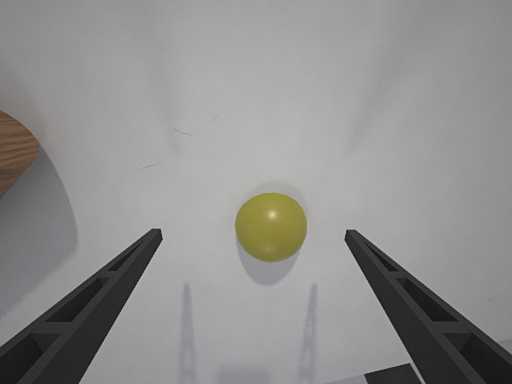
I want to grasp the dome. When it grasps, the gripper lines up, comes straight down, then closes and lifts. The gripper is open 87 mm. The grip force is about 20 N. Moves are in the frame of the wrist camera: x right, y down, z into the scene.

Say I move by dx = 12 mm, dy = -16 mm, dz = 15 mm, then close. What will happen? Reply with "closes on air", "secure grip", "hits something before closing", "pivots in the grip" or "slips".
closes on air
